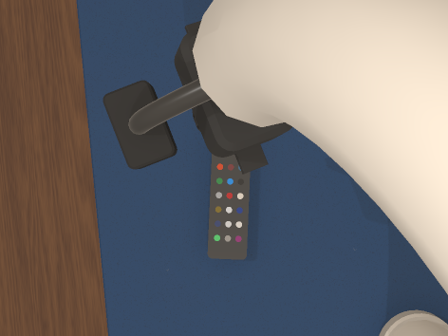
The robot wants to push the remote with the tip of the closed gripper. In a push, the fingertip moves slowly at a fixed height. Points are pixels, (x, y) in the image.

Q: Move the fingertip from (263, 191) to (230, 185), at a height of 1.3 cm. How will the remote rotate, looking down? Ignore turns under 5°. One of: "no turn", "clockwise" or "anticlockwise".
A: no turn
